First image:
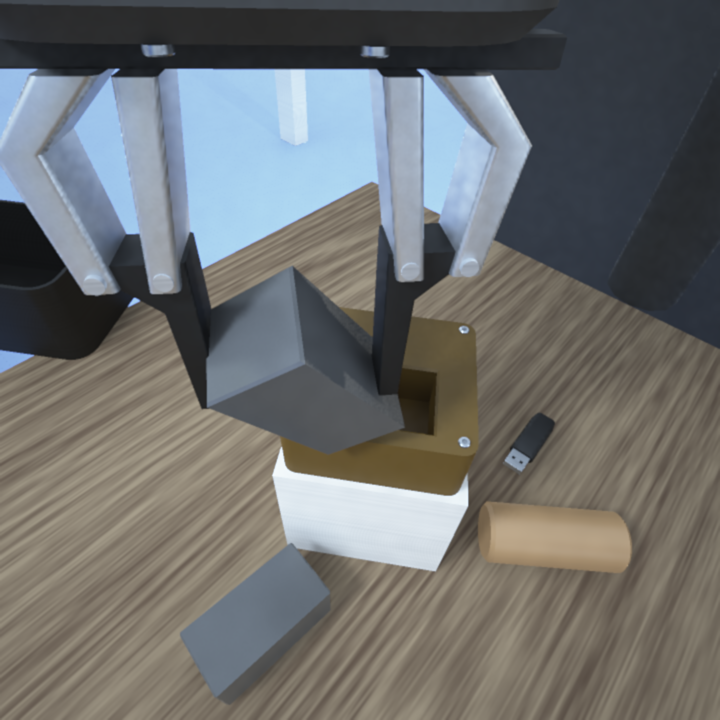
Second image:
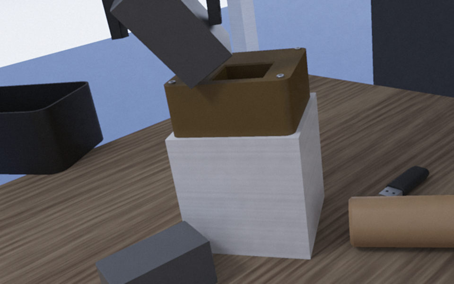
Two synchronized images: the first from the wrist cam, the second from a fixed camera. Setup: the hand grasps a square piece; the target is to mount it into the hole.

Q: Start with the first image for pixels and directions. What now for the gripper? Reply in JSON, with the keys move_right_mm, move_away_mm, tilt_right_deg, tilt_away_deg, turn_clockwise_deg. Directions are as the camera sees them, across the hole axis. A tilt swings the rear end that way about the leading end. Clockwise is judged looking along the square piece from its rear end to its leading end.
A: {"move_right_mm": 14.1, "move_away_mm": 13.6, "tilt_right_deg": 28, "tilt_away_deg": 21, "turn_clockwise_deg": 16}
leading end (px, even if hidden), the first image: (359, 402)
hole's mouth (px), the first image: (396, 395)
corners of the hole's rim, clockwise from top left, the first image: (363, 361), (437, 371), (434, 433), (352, 421)
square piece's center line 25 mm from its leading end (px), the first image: (322, 379)
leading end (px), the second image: (211, 61)
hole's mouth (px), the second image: (242, 70)
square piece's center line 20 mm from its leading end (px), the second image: (187, 37)
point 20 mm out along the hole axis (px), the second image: (237, 38)
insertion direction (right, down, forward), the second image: [0.15, 0.91, 0.39]
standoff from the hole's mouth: 11 mm
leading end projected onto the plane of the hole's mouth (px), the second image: (214, 79)
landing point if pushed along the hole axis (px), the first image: (358, 419)
